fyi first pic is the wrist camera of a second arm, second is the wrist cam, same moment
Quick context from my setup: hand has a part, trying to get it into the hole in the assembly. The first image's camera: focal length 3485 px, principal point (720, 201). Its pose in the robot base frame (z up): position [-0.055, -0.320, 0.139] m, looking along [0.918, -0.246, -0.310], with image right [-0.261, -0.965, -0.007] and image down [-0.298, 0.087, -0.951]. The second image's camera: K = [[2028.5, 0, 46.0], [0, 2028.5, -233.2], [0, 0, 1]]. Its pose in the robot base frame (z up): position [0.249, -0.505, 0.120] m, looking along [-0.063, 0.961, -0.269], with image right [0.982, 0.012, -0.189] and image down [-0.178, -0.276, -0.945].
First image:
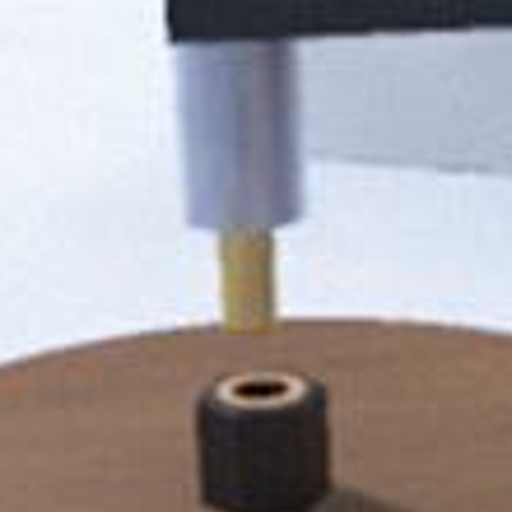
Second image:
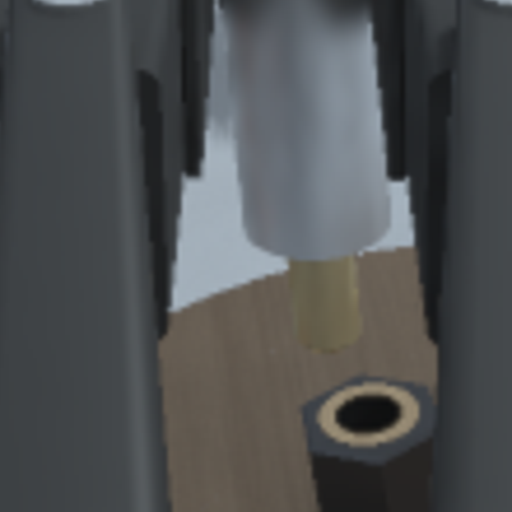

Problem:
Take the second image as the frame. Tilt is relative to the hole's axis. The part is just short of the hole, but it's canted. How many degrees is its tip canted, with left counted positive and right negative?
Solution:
+3.9°
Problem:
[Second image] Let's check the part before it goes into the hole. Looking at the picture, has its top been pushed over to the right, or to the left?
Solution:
Right
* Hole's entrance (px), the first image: (261, 389)
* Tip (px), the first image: (251, 330)
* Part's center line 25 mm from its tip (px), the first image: (236, 69)
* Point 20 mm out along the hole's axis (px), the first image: (250, 189)
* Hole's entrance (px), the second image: (368, 414)
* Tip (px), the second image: (328, 340)
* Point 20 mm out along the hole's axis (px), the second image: (332, 200)
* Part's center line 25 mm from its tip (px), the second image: (302, 64)
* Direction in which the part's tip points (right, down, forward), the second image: [0.12, 0.95, 0.28]
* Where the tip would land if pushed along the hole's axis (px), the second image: (340, 412)
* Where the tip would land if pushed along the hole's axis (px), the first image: (254, 399)
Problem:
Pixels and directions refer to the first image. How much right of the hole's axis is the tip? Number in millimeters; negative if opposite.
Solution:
-1
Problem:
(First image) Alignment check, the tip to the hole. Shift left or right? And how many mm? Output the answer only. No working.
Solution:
Right, 1 mm
